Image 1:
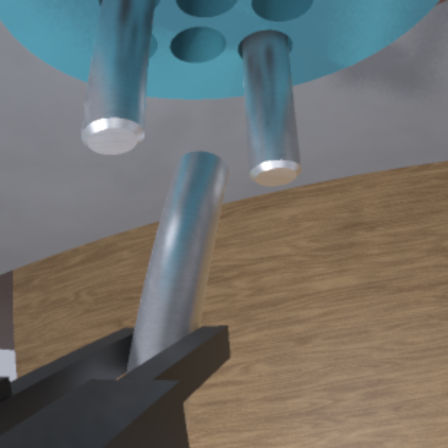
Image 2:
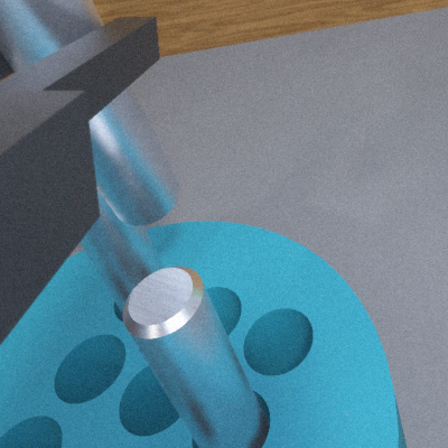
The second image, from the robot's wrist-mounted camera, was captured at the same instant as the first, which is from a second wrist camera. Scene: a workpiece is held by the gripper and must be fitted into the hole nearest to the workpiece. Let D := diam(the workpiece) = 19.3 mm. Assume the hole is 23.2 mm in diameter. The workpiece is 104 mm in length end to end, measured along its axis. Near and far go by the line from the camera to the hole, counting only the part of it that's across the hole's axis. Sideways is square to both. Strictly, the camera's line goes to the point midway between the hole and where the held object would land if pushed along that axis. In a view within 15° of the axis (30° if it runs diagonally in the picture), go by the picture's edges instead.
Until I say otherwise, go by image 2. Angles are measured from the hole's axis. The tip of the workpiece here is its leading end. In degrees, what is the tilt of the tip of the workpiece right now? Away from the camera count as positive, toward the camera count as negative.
+19°
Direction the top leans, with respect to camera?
Toward the camera.
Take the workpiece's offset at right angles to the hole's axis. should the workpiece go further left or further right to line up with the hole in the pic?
further right
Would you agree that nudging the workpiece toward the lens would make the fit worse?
No
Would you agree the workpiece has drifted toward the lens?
No
